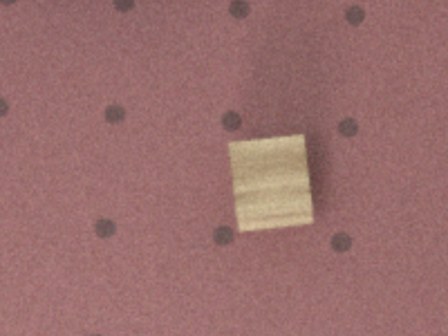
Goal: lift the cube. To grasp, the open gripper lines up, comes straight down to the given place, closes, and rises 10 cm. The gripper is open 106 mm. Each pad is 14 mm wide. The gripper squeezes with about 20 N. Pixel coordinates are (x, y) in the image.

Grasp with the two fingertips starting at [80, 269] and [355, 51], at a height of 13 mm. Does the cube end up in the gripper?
No.
